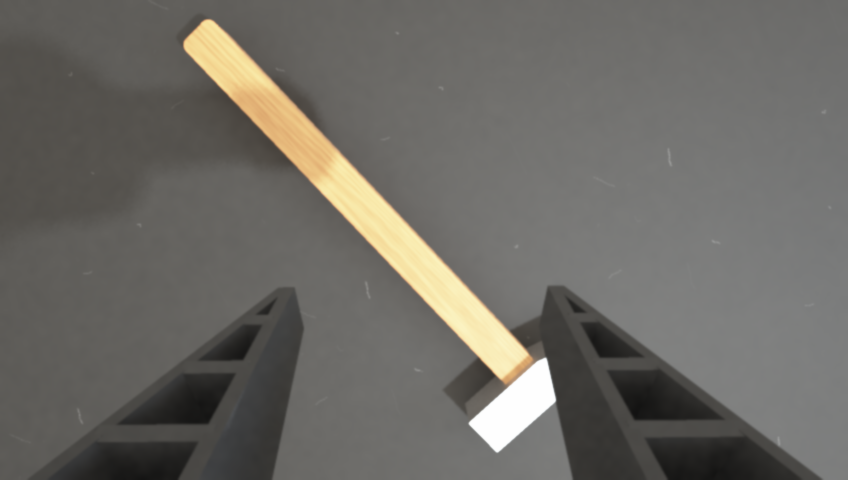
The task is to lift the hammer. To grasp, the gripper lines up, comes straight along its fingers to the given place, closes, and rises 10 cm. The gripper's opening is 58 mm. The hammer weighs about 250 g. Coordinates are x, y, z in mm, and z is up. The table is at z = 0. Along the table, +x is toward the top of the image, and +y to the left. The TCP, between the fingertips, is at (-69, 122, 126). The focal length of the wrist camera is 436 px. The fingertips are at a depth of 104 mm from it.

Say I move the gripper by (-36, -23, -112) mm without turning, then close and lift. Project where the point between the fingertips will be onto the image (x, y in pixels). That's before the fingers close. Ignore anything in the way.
(467, 322)

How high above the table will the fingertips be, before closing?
15 mm

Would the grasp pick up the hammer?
No.

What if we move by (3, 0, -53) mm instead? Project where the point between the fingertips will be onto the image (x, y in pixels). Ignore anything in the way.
(421, 263)

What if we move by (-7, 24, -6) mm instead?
(327, 327)

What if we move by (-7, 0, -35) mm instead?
(421, 300)

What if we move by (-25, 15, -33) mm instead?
(375, 359)

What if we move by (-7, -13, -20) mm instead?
(468, 312)

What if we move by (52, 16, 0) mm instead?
(349, 82)

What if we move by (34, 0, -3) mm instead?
(421, 164)
